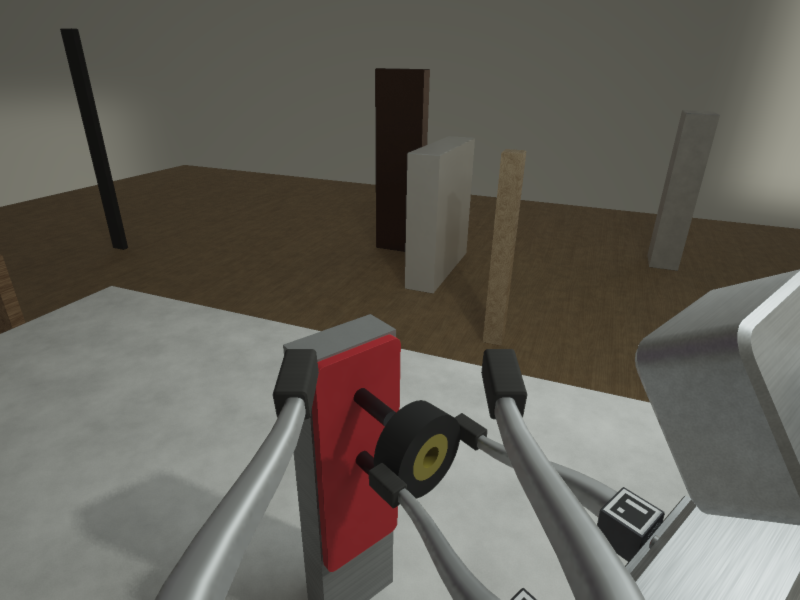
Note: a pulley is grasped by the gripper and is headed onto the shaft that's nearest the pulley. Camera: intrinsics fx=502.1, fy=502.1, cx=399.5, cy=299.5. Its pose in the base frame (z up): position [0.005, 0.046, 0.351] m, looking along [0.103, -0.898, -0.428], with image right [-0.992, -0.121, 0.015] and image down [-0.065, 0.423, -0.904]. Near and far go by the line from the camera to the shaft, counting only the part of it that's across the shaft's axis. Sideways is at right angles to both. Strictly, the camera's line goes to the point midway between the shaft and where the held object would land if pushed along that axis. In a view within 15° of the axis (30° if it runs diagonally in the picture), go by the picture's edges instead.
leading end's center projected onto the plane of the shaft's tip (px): (382, 420)

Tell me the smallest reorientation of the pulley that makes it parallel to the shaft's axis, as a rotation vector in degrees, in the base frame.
[-1, -1, -4]
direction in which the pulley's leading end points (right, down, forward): [-0.70, -0.30, 0.65]

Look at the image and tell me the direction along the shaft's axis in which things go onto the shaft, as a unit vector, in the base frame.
[0.73, -0.68, 0.00]
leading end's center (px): (405, 439)
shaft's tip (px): (390, 419)

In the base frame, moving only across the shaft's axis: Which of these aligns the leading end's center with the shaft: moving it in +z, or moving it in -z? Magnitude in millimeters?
-z, 1.7 mm

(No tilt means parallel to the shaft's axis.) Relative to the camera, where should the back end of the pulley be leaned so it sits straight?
Toward the camera

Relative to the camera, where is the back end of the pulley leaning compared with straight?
Away from the camera

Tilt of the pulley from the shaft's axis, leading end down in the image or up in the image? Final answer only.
down

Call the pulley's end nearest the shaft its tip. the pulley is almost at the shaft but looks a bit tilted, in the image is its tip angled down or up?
its tip is angled down.
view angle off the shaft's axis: 53°
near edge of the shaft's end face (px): (386, 415)

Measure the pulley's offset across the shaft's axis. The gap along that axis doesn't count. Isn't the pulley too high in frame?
No

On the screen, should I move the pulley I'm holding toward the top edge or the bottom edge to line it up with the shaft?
top
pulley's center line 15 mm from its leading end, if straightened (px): (426, 457)
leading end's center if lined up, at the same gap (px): (413, 437)

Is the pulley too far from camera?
No
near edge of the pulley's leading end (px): (385, 423)
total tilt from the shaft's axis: 4°
